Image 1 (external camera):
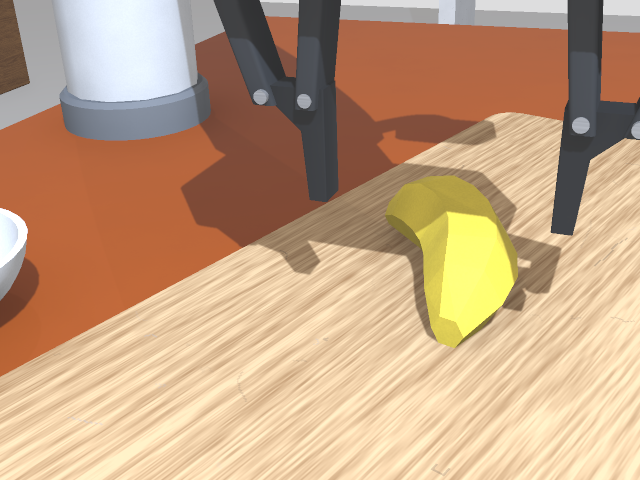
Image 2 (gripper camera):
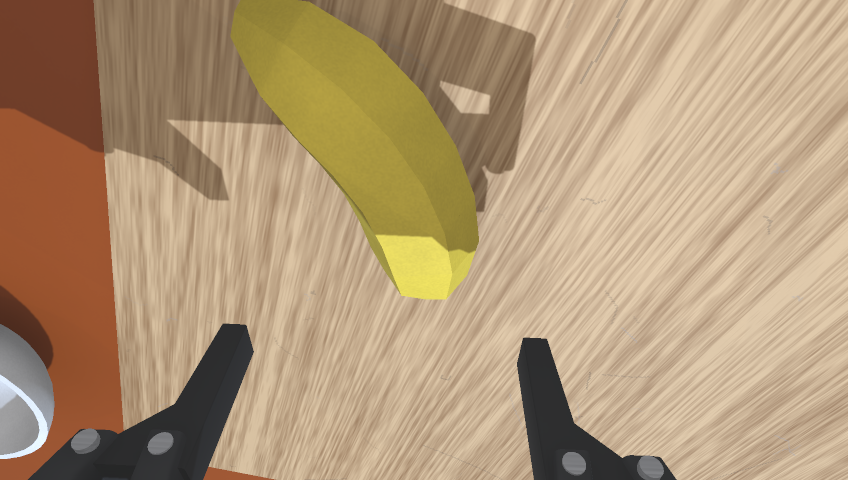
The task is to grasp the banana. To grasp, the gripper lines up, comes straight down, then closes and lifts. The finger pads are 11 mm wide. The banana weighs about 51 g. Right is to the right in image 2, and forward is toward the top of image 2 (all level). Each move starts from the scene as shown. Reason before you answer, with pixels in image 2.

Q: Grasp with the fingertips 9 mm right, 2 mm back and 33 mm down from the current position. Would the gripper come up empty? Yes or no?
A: Open fingertips: (311, 264) and (534, 274)
Their height above the table: 9 mm
Way in: clear.
The fingers overlap it by 16 mm from their tips.
Width at the pads: 27 mm
Once gripped, the pads press on it about 10° from head-on.
Weight: about 51 g
Center of mass: (385, 173), 38 mm horizontally from the middle of where it's gripped
The pads can hold that.
Answer: No

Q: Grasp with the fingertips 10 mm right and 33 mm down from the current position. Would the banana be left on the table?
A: Open fingertips: (315, 260) and (539, 270)
Their height above the table: 9 mm
Way in: clear.
The fingers overlap it by 16 mm from their tips.
Width at the pads: 28 mm
Once gripped, the pads press on it about 10° from head-on.
Weight: about 51 g
Center of mass: (385, 173), 37 mm horizontally from the middle of where it's gripped
The pads can hold that.
Answer: No.
